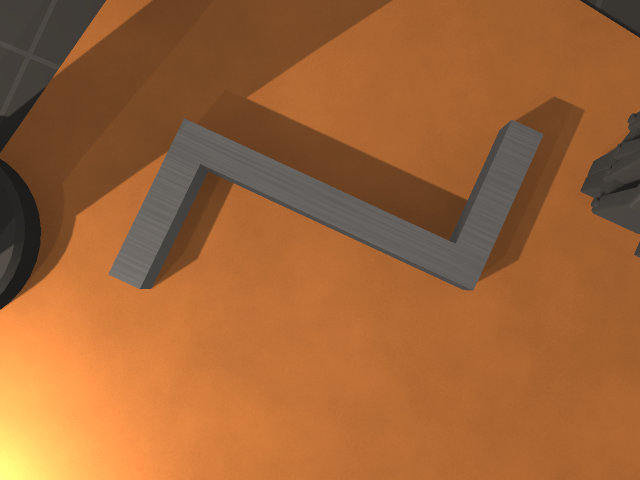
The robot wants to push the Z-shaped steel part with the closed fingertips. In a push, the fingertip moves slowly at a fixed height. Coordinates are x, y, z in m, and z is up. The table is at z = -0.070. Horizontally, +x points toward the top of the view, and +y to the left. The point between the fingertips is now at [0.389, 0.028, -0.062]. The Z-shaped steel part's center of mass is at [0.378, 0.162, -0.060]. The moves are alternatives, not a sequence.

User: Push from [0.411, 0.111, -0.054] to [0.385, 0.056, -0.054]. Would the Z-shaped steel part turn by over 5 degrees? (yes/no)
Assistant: yes

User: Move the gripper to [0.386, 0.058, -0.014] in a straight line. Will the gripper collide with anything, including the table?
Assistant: No.

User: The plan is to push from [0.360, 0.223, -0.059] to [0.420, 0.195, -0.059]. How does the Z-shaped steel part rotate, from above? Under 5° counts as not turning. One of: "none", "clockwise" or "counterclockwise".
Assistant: clockwise

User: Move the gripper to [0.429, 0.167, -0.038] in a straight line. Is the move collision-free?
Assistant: No.

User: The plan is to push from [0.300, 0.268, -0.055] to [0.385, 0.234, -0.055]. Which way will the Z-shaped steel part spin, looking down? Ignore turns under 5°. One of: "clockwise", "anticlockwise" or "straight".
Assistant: clockwise

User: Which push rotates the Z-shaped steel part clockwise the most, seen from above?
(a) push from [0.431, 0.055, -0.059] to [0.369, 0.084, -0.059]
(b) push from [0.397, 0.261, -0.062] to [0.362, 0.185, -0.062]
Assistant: (a)

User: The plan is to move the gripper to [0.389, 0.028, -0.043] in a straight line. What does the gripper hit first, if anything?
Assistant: Nothing

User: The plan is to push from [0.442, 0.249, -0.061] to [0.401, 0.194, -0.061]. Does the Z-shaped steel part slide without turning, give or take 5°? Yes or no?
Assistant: Yes

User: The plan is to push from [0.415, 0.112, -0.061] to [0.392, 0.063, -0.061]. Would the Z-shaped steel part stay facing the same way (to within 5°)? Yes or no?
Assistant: No
